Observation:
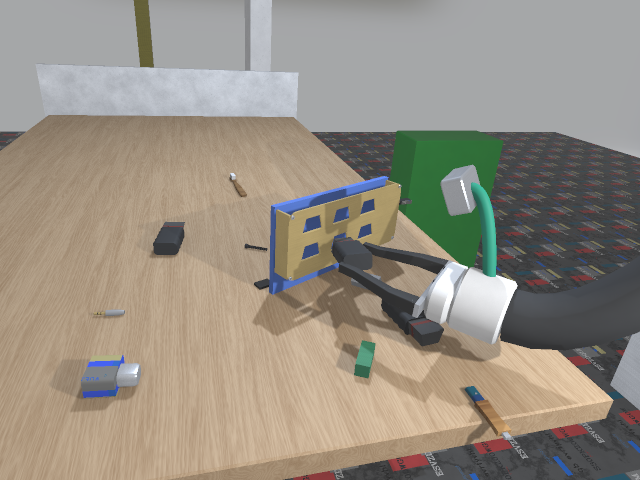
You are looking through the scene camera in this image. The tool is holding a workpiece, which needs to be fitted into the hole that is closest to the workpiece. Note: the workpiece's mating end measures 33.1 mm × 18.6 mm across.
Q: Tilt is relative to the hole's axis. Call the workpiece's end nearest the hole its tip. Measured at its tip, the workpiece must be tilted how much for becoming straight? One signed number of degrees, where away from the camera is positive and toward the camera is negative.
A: -35.1°

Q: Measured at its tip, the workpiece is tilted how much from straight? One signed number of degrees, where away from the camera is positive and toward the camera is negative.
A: +35.1°

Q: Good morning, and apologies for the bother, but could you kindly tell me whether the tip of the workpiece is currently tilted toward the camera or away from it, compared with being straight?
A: Away

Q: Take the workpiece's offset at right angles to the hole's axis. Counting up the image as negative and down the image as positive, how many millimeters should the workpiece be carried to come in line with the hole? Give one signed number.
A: -3 mm

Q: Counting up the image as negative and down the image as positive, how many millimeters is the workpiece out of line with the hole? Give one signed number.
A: +3 mm

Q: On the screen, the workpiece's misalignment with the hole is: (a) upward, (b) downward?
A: (b) downward
